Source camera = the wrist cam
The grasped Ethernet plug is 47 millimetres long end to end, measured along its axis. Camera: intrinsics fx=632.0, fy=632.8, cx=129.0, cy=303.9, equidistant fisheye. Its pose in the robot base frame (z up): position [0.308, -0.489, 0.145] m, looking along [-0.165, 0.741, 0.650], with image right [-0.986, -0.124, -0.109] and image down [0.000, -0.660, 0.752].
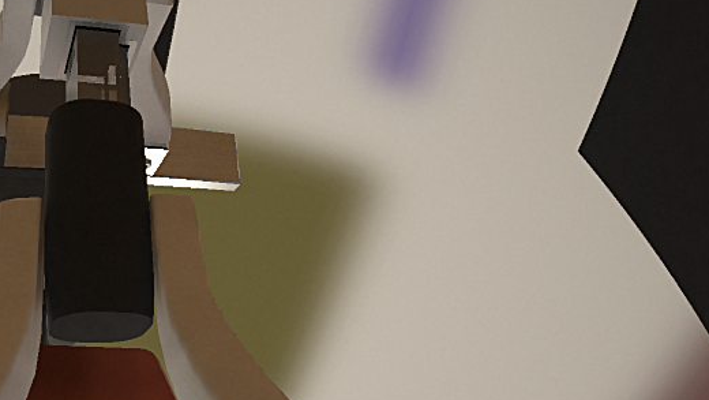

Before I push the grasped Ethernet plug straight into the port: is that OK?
Yes. It's lined up and straight, so slide it straight in.
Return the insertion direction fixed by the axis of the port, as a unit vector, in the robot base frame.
[0.00, 0.87, -0.50]
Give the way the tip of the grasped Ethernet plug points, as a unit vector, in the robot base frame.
[0.00, 0.87, -0.50]
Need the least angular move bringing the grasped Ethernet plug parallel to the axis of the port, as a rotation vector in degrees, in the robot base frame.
[0, 0, 0]
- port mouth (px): (91, 52)
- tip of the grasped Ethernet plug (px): (91, 53)
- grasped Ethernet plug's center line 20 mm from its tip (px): (93, 153)
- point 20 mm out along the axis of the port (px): (94, 152)
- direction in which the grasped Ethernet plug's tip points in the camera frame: [-0.05, -0.95, 0.32]
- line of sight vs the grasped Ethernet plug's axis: 49 degrees
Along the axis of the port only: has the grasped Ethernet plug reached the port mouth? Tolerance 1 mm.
yes
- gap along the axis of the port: 0 mm
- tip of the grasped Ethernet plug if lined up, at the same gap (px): (91, 53)
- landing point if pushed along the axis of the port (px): (91, 52)
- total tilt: 0 degrees
